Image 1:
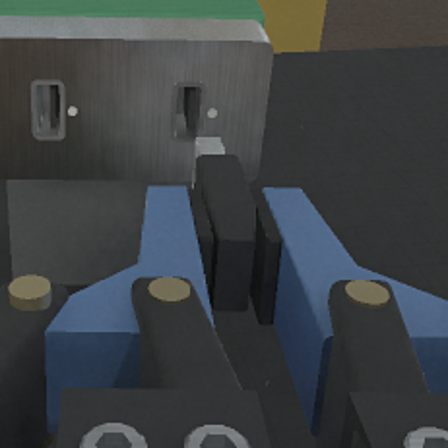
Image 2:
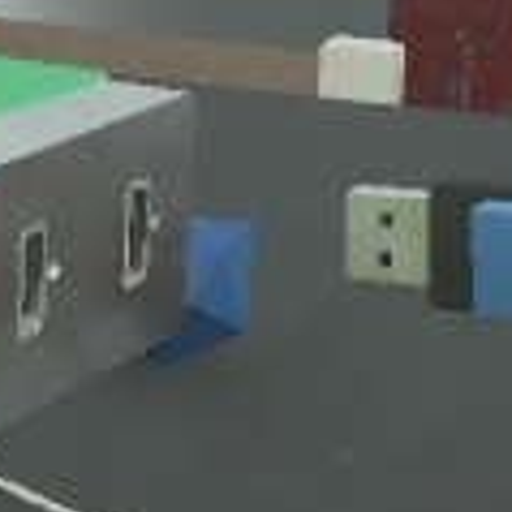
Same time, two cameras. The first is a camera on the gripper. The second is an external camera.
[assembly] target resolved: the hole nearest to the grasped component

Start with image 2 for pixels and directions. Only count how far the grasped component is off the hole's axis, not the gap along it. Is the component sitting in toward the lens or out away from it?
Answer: in
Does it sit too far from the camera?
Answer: No.
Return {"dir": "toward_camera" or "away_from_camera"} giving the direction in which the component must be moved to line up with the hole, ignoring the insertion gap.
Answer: {"dir": "away_from_camera"}
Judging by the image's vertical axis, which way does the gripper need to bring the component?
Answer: Down
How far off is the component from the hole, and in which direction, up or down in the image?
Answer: 4.8 mm up
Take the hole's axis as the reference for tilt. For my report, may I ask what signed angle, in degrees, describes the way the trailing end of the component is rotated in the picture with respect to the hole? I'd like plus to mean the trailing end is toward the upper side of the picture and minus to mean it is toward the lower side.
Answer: +4°
